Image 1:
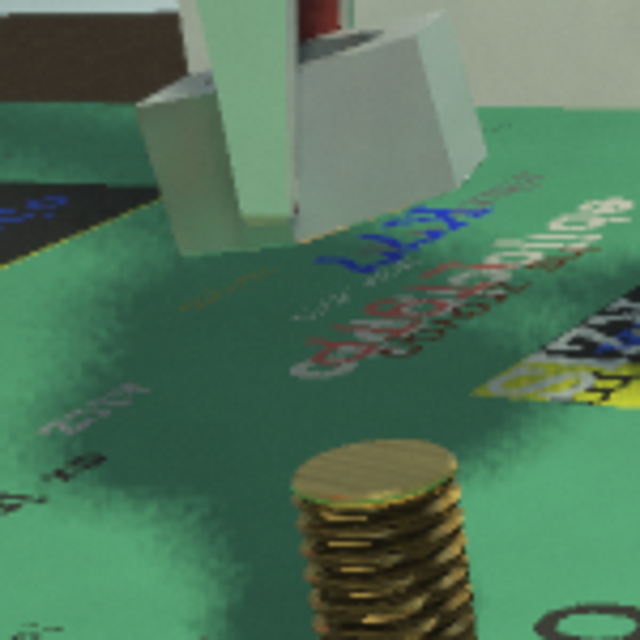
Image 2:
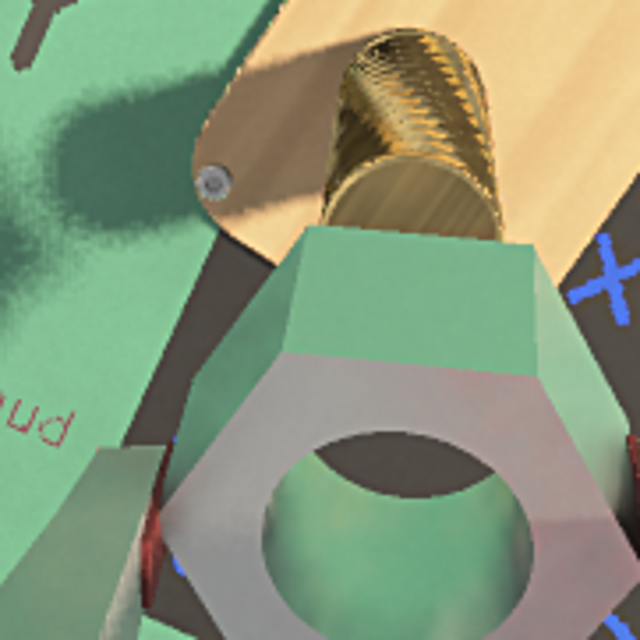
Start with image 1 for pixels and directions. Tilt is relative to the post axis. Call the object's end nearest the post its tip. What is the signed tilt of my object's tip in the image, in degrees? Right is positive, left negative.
8°
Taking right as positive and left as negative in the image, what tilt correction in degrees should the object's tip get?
-8°
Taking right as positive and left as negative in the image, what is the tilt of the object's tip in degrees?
8°
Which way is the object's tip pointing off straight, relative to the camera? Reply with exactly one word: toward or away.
toward
